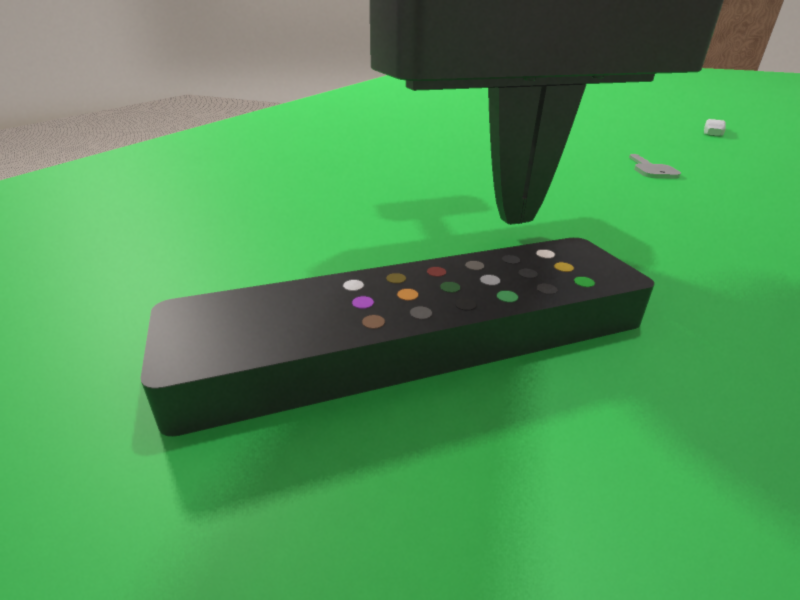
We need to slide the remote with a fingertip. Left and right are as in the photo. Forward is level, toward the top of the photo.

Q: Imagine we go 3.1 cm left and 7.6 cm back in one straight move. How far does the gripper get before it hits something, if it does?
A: About 5.8 cm
